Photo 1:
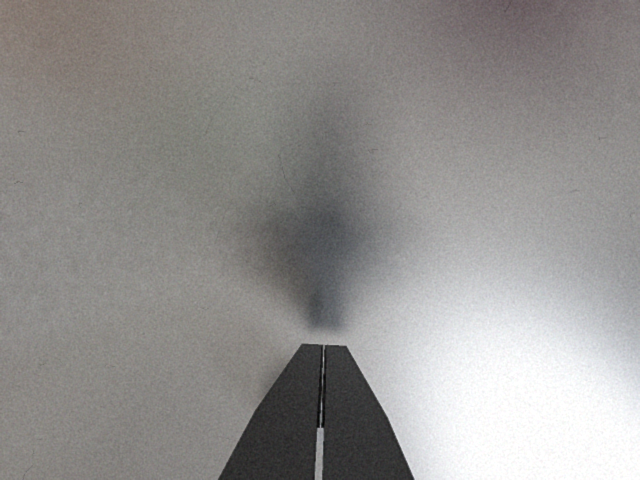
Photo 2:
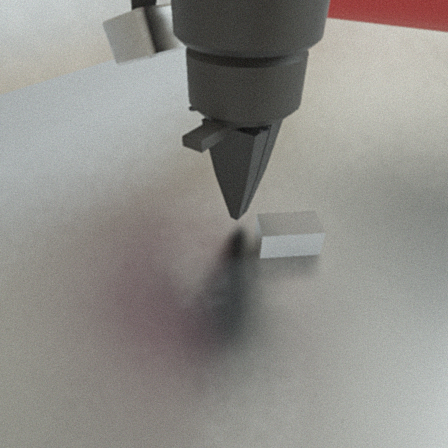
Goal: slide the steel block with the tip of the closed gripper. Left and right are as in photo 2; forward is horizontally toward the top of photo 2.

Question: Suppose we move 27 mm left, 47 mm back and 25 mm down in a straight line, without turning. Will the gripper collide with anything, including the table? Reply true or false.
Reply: true
